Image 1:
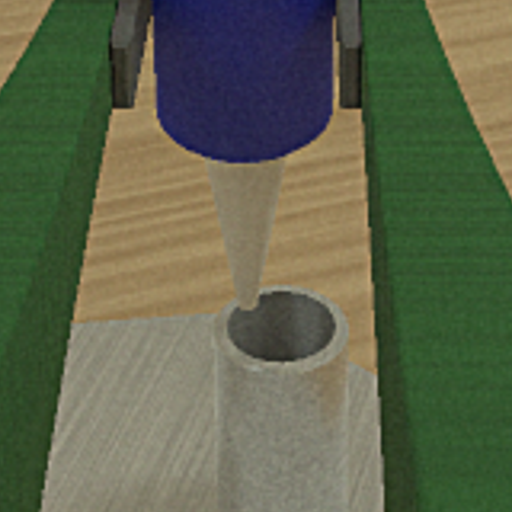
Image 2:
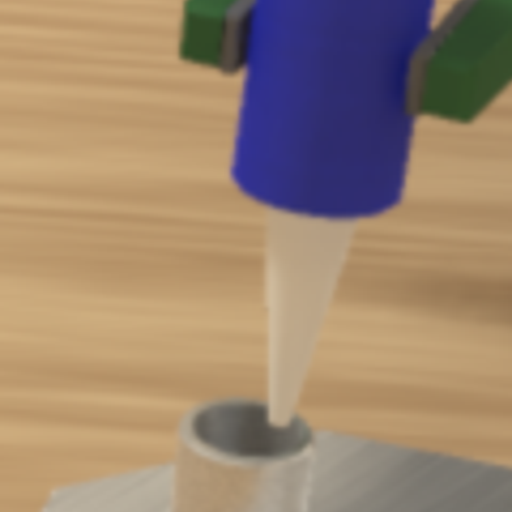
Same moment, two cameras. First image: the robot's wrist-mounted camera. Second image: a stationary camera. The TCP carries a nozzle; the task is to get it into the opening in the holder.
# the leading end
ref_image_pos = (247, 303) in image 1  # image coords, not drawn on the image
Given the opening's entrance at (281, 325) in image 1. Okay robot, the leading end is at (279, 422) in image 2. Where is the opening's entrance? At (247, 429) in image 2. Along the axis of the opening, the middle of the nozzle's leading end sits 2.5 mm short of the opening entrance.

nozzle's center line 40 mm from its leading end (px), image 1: (244, 32)
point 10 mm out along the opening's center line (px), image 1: (280, 256)
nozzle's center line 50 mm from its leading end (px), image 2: (342, 19)
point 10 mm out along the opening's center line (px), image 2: (255, 356)
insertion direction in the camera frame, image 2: [-0.04, 0.85, 0.53]
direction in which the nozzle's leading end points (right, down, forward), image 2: [-0.09, 0.90, 0.42]
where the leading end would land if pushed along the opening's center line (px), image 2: (276, 441)
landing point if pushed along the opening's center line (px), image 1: (247, 320)
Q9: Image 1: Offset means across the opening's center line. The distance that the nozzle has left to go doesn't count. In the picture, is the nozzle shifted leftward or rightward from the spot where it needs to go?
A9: It's shifted leftward.
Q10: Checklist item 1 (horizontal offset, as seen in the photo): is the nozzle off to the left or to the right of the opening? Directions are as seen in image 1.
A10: Left
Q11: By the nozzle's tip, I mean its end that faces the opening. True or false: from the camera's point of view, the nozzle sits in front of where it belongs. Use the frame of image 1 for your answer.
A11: False
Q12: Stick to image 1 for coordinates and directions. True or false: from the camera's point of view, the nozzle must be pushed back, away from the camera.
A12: False
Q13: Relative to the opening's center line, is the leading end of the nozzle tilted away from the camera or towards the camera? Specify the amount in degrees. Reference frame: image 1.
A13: away, 7 deg
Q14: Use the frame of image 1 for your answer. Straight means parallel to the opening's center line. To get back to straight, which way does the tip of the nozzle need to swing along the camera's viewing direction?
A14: Toward the camera
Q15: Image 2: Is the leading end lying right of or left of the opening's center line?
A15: right
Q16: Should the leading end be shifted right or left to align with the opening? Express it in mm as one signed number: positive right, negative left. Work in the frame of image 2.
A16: -3.7
